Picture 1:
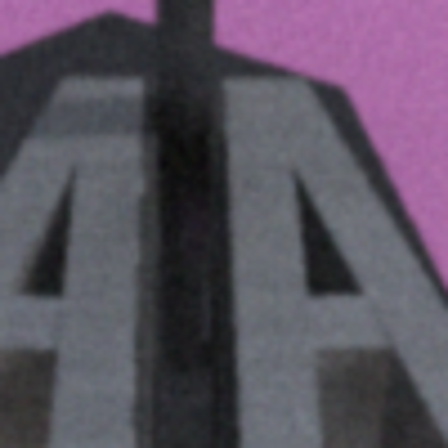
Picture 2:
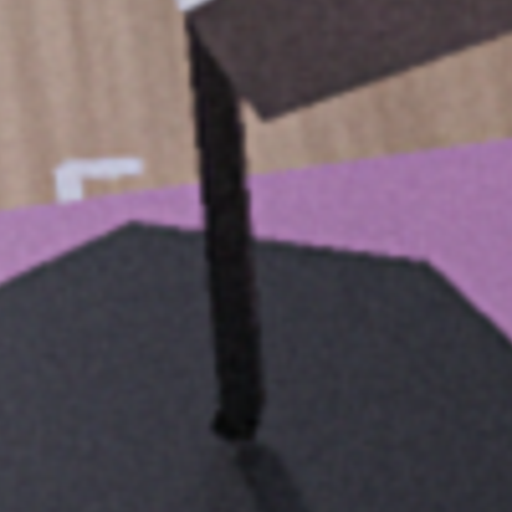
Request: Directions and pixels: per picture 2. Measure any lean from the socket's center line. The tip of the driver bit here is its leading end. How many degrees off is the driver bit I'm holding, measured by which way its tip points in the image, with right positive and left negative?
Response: 7°

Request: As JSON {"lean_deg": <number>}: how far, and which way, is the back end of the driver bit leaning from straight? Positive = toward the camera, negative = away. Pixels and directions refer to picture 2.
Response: {"lean_deg": -3}

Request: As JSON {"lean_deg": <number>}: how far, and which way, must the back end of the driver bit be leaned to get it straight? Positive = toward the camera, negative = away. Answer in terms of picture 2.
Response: {"lean_deg": 3}

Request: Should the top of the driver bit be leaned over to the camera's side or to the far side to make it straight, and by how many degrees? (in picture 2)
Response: To the camera's side, 3 degrees.
